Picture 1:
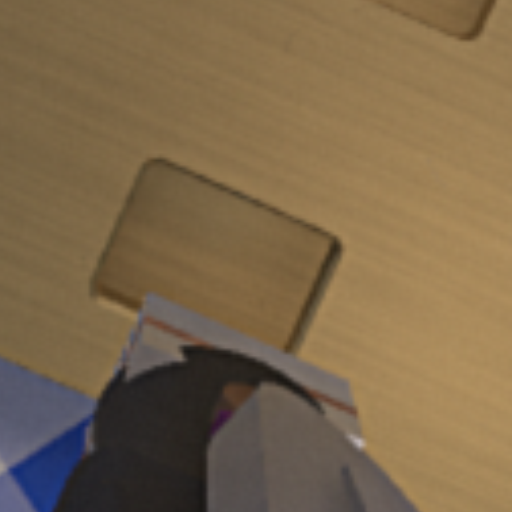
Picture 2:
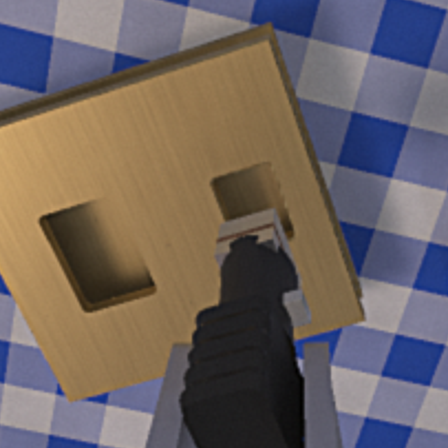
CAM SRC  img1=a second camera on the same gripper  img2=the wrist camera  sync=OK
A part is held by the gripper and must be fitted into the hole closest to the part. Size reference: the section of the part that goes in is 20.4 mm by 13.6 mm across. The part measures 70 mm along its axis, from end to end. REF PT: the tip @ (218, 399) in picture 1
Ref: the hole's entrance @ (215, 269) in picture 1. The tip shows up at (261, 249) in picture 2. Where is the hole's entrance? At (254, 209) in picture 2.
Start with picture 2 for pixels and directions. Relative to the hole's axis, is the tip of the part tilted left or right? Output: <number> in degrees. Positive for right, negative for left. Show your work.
Tip at (261, 249)
50 mm back along its center line: (250, 378)
If it were straight, that would be at (252, 373)
The difference has a component of 1.4 px left
At about 5.29 px/mm, that's 1.4 / 5.29 = 0.3 mm
Its back end leans asin(0.3 / 50) = 0° that way
So: 0
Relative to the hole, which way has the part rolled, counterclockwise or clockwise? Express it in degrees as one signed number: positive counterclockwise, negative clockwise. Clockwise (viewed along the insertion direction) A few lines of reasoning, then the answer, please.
Across its tip, its midline runs from (236, 257) to (287, 242)
Matched to the hole, that would run from (236, 257) to (287, 242)
So it's rolled about 0°
So: 0
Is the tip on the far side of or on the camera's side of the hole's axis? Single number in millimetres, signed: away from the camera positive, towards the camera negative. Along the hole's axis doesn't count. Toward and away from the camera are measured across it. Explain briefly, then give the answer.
Picture 2: tip at (261, 249), hole at (254, 209)
Picture 1: tip at (218, 399), hole at (215, 269)
Let g be the gap along the axis, d the offset away from picture 2's camera, and s the offset to the right in picture 2
s ≈ 2.9 mm
In picture 2 it looks 9.5 mm out along the axis: 0.43 g + 0.9 d - 0.01 s = 9.5
In picture 1 it looks 11.8 mm out along the axis: 0.27 g - 0.75 d + 0.61 s = 11.8
Solving: g = 28.6 mm, d = -3.1 mm
So: -3.1
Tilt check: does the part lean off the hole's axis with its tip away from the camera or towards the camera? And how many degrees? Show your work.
If it were straight, the part would be seen about 28° from end-on
It's seen about 29° from end-on
Its back end leans 29 - 28 = 1° away from the camera, so its tip points towards the camera
So: Towards, 1°
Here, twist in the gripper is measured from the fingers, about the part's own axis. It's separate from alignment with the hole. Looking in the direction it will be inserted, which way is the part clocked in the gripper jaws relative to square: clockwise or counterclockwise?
Counterclockwise
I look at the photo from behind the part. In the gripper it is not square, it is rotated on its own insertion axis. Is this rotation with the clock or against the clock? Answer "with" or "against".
against
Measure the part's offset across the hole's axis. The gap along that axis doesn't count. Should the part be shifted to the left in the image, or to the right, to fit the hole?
It should be shifted to the left.
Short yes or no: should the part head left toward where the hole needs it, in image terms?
Yes
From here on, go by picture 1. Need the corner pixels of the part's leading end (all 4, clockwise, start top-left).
(152, 294), (341, 378), (285, 505), (96, 420)
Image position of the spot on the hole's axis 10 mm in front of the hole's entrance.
(217, 295)
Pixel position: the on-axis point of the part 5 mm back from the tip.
(219, 418)
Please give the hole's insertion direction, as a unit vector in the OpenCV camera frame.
[-0.01, -0.01, 1.00]
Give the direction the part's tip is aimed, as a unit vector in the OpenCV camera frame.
[0.00, 0.01, 1.00]
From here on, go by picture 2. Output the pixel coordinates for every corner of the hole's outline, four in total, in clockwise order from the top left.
(211, 180), (269, 162), (296, 237), (240, 253)
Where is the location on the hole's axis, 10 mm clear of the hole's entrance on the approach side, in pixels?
(252, 225)
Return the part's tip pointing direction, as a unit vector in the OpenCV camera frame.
[0.01, -0.44, 0.90]
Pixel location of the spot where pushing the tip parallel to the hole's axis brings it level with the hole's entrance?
(265, 200)
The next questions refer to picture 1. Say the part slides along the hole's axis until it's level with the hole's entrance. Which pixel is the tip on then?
(214, 305)
